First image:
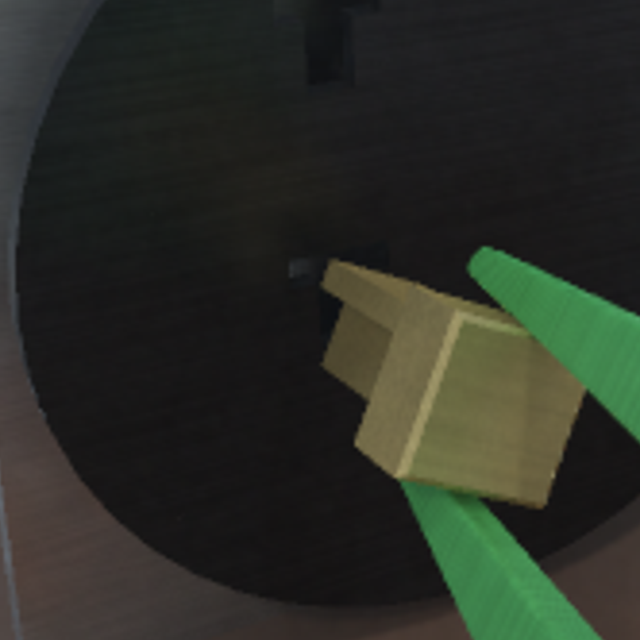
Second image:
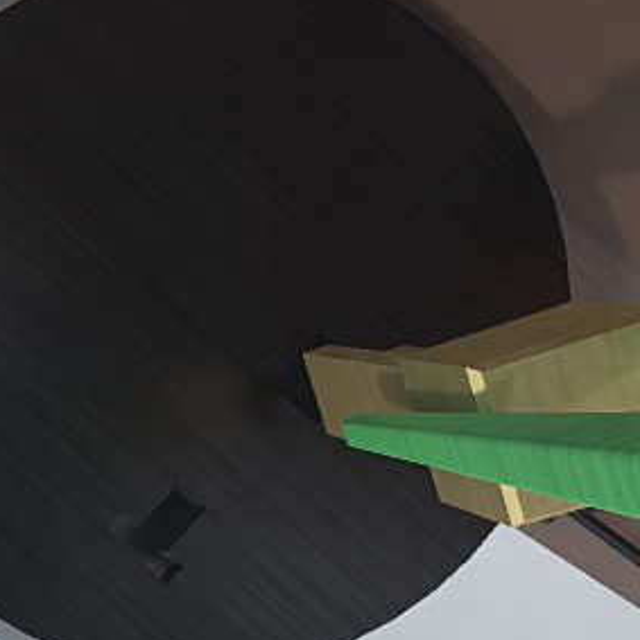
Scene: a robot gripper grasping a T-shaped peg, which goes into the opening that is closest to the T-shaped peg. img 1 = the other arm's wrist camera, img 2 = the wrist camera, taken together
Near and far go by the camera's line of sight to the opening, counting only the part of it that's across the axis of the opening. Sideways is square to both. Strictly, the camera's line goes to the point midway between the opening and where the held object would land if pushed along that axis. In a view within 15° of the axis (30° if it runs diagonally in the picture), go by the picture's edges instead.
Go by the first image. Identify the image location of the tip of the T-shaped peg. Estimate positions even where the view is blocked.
(357, 320)
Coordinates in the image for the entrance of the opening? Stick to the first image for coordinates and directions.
(341, 297)
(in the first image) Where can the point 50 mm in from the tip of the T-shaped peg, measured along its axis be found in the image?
(490, 405)
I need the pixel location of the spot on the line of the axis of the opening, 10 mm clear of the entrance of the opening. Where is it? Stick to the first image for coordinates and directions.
(364, 321)
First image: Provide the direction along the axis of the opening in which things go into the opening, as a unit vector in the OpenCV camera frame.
[-0.56, -0.34, 0.76]
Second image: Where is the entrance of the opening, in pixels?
(314, 366)
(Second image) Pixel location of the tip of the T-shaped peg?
(358, 378)
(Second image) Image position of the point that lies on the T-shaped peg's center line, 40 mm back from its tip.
(511, 405)
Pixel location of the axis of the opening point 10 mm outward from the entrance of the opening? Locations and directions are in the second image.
(347, 364)
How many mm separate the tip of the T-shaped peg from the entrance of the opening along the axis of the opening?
12.7 mm
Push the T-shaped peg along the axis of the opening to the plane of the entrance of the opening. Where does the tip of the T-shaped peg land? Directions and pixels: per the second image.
(315, 380)
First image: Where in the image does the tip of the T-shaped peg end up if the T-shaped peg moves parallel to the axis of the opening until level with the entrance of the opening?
(328, 289)
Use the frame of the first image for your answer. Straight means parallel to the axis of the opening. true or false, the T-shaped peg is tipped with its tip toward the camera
false
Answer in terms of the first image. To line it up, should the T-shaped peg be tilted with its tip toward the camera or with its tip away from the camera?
Tilt it 9° with its tip toward the camera.
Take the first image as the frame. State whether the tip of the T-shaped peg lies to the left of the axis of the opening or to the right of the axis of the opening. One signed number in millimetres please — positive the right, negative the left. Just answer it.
-0.7
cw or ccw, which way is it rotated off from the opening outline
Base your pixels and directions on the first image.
cw
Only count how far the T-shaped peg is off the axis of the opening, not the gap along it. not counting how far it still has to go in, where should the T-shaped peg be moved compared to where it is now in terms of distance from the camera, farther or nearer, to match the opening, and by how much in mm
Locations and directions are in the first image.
farther, 2.8 mm
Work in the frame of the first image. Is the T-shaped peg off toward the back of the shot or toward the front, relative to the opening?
Toward the front
